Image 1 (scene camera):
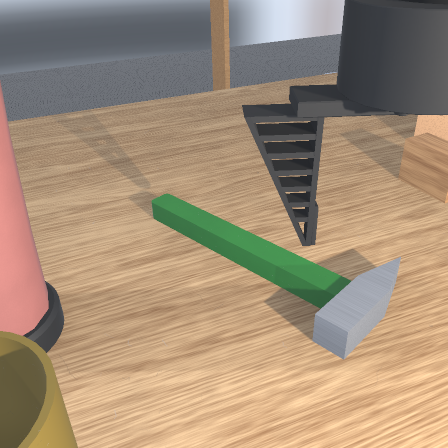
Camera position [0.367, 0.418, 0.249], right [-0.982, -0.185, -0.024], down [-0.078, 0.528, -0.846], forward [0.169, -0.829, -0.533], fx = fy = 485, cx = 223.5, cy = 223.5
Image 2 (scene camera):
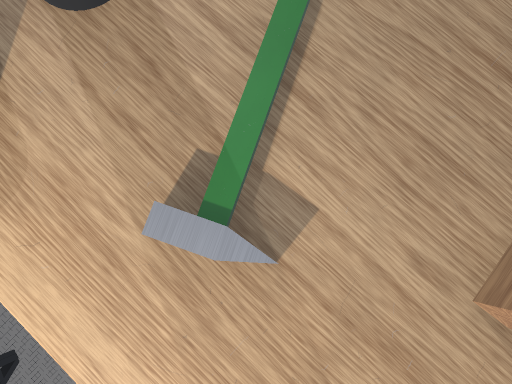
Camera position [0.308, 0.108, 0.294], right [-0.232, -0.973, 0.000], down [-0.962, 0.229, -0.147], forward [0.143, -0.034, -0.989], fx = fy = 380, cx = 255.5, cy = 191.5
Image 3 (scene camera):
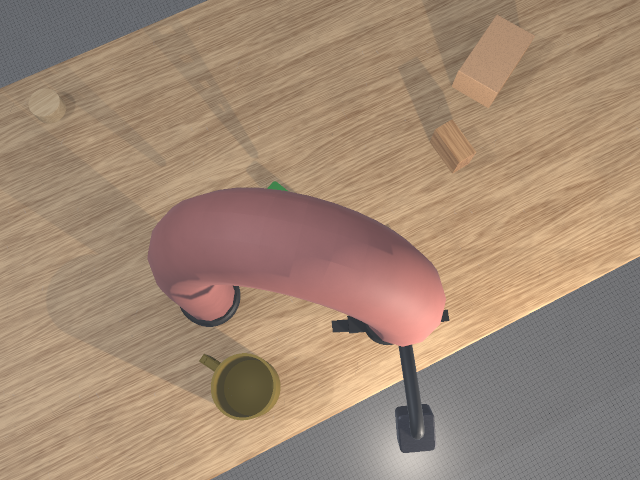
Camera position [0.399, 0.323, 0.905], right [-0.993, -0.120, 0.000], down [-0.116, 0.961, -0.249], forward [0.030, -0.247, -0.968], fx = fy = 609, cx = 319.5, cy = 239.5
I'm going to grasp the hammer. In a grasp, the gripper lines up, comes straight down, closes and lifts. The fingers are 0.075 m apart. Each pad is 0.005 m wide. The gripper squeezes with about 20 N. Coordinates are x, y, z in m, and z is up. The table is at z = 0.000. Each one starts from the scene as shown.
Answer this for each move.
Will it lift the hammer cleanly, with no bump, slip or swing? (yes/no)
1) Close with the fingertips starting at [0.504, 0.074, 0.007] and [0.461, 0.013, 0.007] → no
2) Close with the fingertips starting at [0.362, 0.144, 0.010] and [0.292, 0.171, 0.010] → yes
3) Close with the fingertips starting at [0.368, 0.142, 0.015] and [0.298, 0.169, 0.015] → yes
